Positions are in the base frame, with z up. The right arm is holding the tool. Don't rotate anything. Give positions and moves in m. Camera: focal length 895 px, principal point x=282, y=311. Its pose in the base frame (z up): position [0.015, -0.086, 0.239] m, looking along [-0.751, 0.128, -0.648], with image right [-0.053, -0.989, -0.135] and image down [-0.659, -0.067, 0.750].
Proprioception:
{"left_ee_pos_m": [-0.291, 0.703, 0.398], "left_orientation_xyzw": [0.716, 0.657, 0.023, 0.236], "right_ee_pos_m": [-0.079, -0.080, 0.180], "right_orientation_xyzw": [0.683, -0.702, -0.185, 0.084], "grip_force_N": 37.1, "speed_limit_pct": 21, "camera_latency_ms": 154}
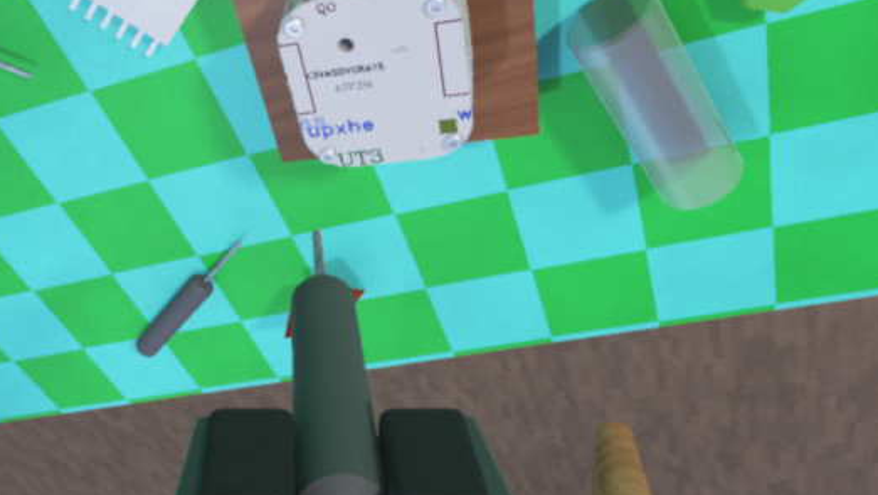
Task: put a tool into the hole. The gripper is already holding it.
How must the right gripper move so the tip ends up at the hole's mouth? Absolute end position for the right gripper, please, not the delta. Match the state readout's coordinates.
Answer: [-0.080, -0.080, 0.115]
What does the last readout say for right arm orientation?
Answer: [0.683, -0.702, -0.185, 0.084]
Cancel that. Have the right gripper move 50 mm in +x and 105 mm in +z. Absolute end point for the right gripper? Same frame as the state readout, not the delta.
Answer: [-0.029, -0.080, 0.285]
